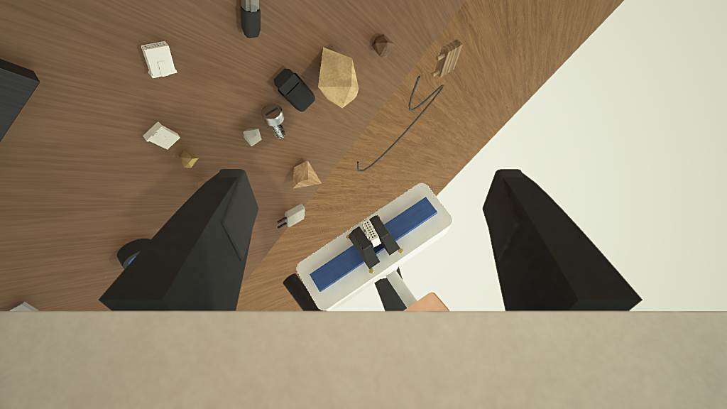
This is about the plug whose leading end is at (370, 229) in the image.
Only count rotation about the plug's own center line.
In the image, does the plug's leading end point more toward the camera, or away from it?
toward
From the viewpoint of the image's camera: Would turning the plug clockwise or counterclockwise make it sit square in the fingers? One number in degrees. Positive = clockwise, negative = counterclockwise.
-5
